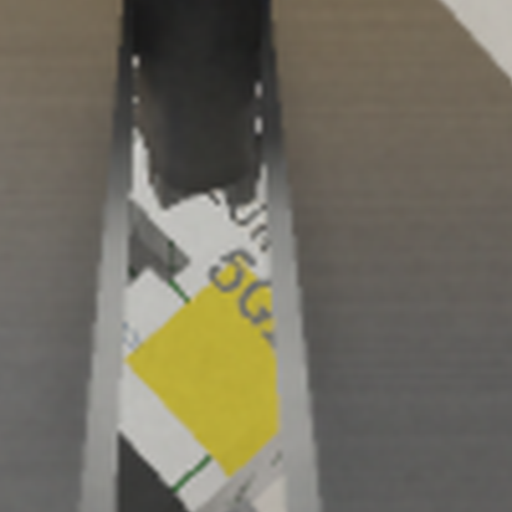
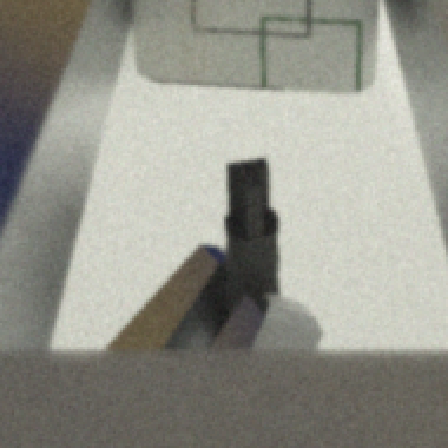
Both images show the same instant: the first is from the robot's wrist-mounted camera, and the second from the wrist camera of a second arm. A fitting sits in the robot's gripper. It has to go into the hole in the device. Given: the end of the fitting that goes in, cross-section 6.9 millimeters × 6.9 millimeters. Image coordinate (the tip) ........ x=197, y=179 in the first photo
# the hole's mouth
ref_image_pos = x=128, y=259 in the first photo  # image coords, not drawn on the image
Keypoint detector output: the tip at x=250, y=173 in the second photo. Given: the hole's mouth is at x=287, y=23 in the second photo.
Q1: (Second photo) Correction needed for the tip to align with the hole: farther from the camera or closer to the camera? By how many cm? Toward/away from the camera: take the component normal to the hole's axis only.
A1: closer, 0.30 cm
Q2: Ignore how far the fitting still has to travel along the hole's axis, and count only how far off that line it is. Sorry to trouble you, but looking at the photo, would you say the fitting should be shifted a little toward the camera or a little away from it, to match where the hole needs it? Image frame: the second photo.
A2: toward
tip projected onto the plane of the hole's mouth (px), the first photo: x=198, y=296
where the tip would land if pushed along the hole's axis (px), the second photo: x=246, y=13
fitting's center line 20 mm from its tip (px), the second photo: x=252, y=265
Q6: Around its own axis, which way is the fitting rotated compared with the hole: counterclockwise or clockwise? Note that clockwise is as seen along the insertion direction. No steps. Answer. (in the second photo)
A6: clockwise
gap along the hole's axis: 3.07 cm
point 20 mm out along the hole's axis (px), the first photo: x=121, y=183
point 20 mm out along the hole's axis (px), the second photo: x=288, y=131
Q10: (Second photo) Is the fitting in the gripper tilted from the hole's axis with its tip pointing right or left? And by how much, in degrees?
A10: 0°
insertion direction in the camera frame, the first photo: [0.00, 0.44, 0.90]
